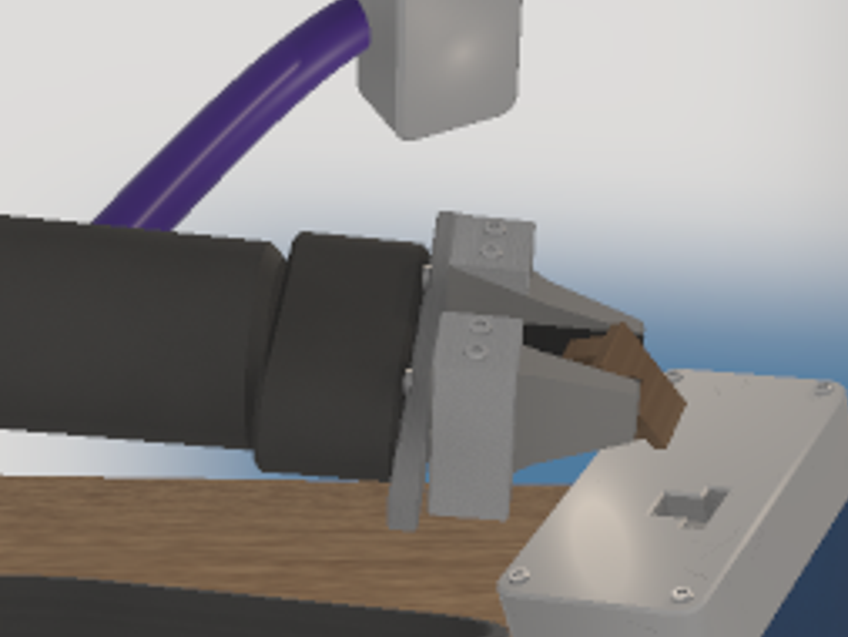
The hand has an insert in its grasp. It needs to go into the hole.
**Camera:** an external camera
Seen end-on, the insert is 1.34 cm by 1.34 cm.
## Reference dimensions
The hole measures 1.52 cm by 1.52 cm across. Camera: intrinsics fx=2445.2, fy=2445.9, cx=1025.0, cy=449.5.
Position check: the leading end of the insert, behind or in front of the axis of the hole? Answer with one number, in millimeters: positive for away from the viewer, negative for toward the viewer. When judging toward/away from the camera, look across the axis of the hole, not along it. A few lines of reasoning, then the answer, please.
Leading end at (653, 429), hole at (685, 505)
Gap along the axis ≈ 24.6 mm
Pushed straight in, it lands at (675, 517)
Its miss has a component of 9.5 px toward the viewer
Scale that way ≈ 2.42 px/mm
Offset = 9.5 / 2.42 = 3.9 mm
So: -3.9
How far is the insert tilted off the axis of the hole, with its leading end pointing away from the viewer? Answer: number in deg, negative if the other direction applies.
6
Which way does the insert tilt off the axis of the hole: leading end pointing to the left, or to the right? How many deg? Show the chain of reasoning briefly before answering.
Leading end at (653, 429)
20 mm back along its center line: (607, 370)
If it were straight, that would be at (635, 354)
The difference has a component of 31.2 px to the left
At about 4.61 px/mm, that's 31.2 / 4.61 = 6.8 mm
Its tail end leans asin(6.8 / 20) = 20° that way, so its leading end points to the right
So: Right, 20 degrees
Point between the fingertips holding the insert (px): (640, 381)
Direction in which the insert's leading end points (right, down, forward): [0.41, 0.64, 0.65]
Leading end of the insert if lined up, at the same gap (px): (664, 417)
